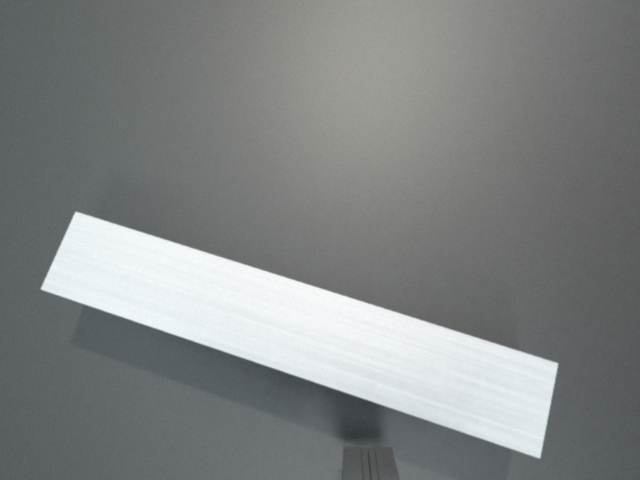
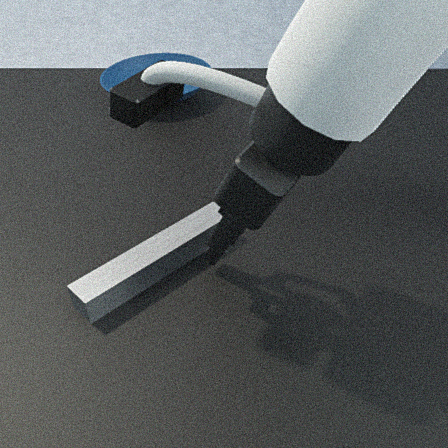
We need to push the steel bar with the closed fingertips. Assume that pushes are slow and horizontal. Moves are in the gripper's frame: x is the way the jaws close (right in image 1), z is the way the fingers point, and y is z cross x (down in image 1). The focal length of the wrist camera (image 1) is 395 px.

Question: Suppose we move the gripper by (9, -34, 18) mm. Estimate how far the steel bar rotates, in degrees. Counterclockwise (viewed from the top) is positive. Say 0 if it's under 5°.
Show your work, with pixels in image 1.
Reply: The push goes from (367, 462) to (391, 336).
In image 1, it goes mostly up.
The center of mass is at (292, 324).
The push's line passes right of the center of mass.
Pushing up, right of the center of mass, turns it counterclockwise.
Answer: 17

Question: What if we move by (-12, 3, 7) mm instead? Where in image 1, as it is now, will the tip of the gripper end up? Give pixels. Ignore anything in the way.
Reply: (329, 452)
